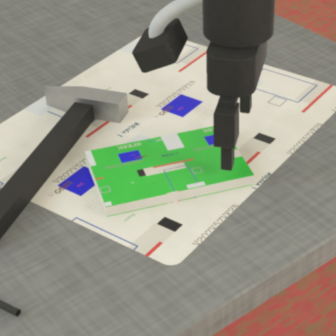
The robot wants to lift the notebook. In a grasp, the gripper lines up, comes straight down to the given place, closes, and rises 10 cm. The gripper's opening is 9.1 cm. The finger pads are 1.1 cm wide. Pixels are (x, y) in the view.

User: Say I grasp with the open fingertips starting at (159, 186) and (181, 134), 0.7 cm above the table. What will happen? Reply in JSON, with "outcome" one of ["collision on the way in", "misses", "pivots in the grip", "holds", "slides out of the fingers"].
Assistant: {"outcome": "collision on the way in"}
